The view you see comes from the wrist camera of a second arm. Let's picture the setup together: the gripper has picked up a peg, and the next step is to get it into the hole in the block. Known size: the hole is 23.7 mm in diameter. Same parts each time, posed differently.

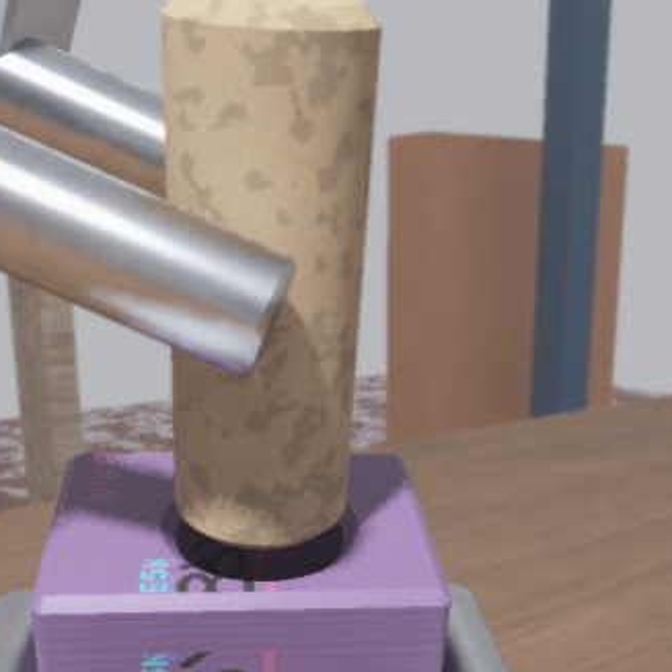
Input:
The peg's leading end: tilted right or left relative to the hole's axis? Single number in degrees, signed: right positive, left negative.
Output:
0
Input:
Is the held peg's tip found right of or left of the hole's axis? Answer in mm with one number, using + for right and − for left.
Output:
0
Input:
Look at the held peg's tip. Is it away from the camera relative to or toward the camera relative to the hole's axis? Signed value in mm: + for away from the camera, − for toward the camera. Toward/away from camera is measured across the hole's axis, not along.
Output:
0

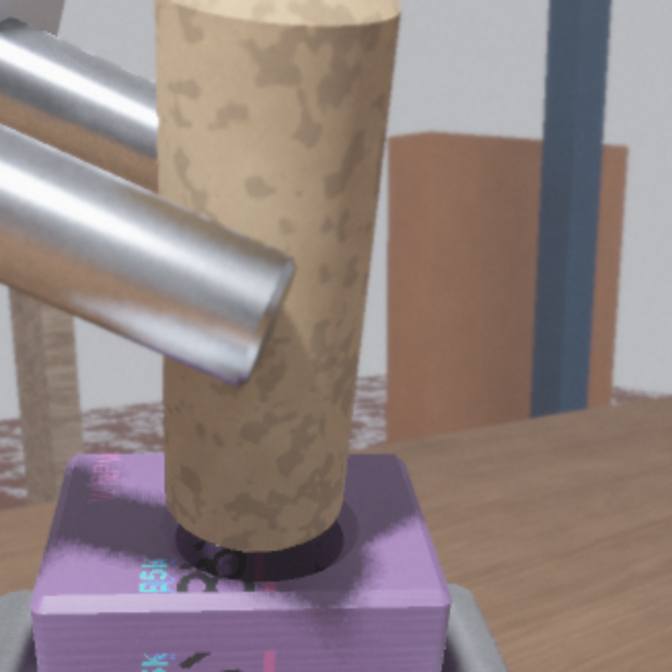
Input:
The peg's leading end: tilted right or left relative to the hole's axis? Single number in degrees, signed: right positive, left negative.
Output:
-1
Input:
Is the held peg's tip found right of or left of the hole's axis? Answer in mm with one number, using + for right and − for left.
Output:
-1
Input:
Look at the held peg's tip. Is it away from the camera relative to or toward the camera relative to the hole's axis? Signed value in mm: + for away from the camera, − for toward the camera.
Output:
-4

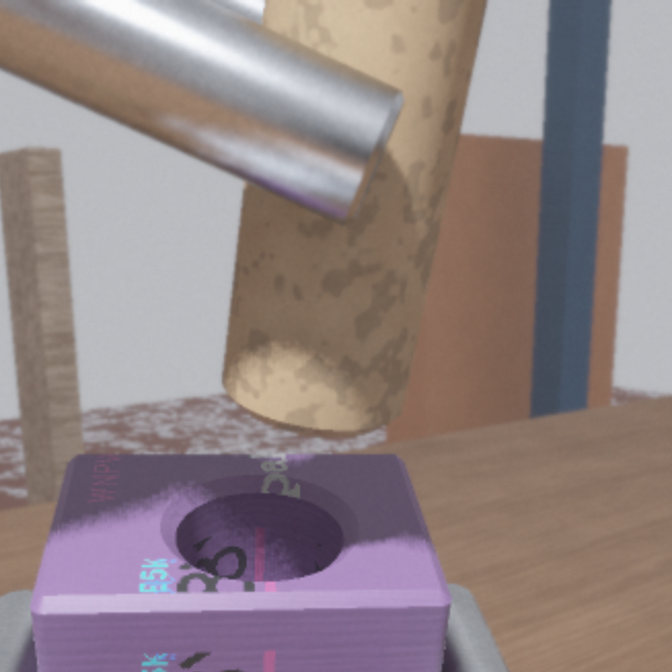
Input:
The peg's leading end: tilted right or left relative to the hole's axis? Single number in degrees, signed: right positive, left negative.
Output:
-6
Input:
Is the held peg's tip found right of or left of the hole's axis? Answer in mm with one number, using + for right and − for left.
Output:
6
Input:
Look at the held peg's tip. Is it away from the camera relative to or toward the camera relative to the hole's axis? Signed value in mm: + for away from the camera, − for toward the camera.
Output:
-2

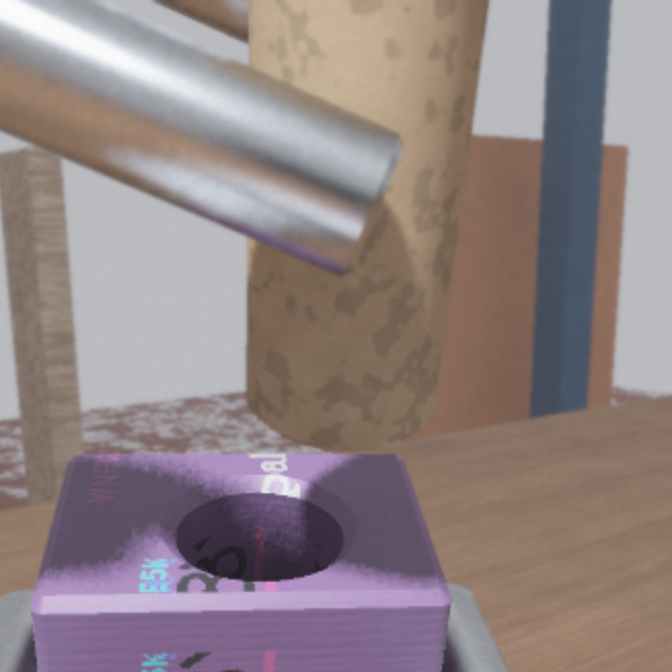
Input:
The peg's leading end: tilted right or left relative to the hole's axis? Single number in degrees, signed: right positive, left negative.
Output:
0
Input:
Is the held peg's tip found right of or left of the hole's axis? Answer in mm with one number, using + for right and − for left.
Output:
10
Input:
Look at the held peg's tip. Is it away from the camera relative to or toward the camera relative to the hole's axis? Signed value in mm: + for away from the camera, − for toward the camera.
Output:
-6

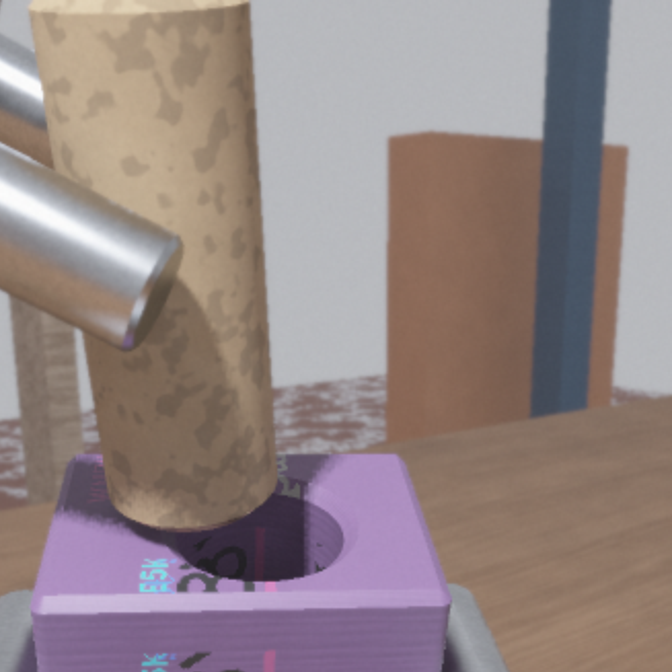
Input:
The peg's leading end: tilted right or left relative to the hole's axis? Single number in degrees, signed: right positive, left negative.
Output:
5
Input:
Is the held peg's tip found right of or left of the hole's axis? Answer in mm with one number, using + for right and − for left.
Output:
-9
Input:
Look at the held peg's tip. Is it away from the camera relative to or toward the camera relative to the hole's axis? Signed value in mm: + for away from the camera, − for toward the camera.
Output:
3

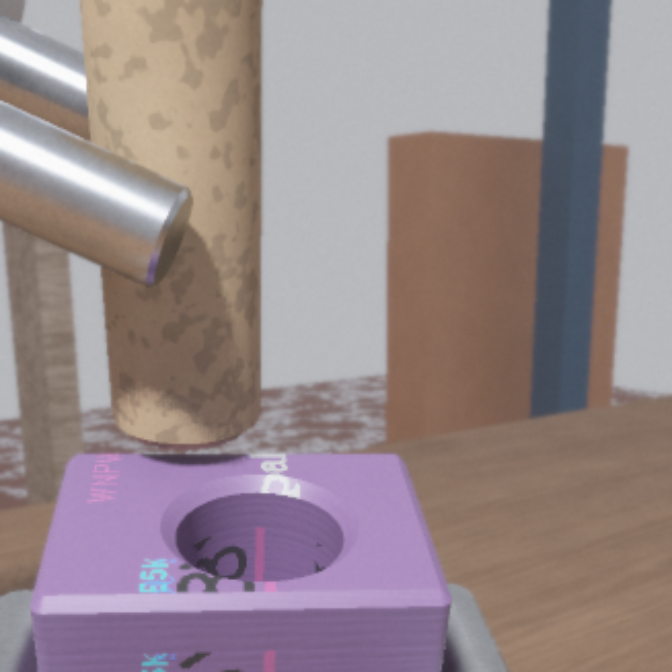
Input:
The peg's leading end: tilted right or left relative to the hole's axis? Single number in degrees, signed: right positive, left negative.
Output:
1
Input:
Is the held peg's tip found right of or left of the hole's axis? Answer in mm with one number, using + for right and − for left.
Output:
-11
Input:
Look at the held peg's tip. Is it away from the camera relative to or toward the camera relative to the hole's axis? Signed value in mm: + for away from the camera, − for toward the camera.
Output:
26

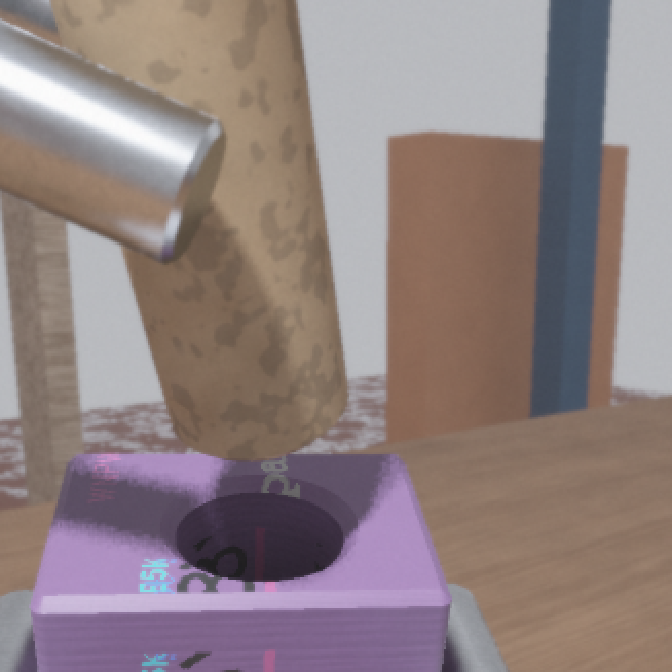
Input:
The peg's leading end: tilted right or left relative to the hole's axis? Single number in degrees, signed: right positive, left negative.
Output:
11
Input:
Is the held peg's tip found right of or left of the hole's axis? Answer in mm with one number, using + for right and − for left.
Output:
0
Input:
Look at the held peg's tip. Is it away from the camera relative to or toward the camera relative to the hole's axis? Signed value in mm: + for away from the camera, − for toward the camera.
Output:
0

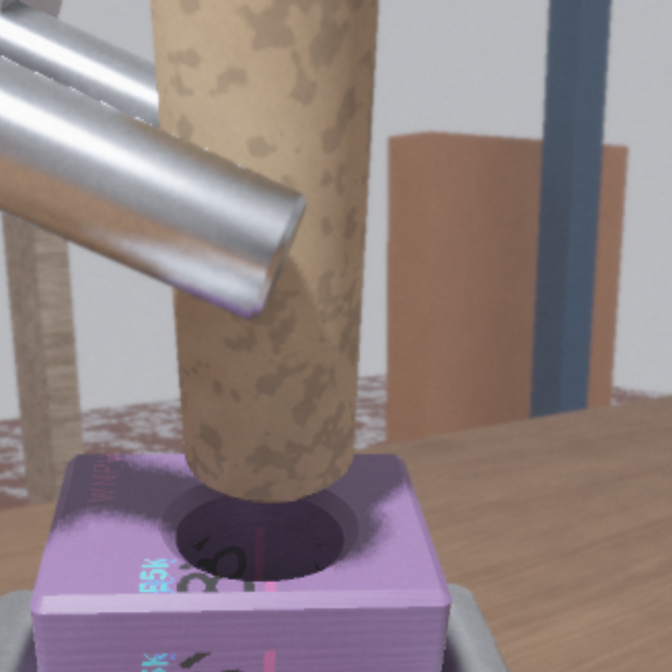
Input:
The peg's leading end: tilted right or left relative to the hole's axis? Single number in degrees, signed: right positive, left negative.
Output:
2
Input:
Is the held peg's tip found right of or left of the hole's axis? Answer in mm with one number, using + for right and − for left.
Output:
1
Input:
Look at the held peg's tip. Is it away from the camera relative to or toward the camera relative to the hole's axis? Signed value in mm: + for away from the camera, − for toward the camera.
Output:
4
